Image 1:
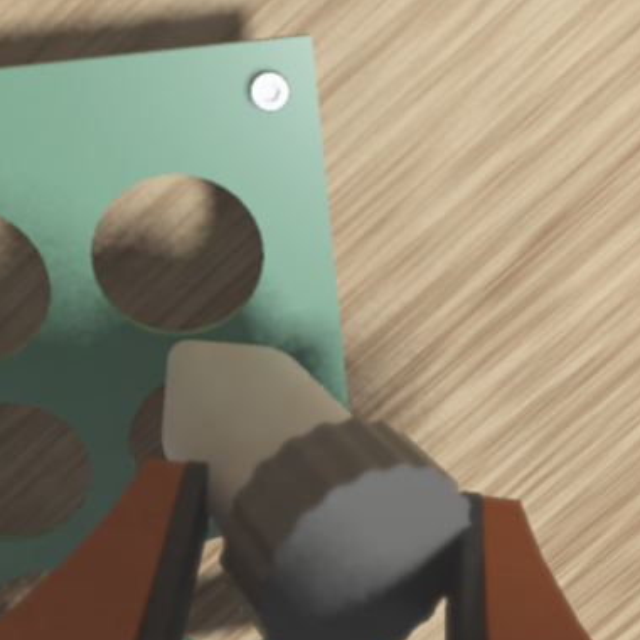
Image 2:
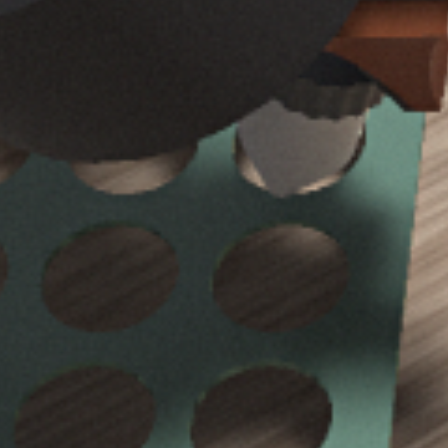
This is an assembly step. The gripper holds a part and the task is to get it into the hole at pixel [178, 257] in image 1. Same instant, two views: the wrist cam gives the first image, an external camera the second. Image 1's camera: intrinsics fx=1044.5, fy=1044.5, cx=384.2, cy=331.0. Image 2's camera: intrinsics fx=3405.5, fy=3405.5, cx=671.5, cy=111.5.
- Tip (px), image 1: (185, 356)
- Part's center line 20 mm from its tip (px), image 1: (255, 437)
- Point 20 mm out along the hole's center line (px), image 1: (185, 322)
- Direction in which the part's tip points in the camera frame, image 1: [-0.52, -0.41, 0.75]
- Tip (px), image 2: (279, 184)
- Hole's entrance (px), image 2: (299, 139)
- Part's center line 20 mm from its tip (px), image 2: (302, 113)
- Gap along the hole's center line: 3.7 mm
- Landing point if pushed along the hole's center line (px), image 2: (283, 199)
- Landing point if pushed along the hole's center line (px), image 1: (184, 344)
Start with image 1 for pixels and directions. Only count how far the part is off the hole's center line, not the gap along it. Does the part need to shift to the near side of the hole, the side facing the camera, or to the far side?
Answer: near
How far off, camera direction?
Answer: 11.4 mm too far from the camera.
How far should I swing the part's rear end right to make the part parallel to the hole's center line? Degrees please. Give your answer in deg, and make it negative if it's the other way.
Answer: -18.7
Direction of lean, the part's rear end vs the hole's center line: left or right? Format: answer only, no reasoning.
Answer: Right
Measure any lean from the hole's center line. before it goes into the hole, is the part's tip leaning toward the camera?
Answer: yes
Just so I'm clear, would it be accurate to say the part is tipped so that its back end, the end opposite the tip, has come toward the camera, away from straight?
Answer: No
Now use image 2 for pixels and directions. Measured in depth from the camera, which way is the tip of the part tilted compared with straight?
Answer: Away from the camera
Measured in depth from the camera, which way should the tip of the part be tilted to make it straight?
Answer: Toward the camera
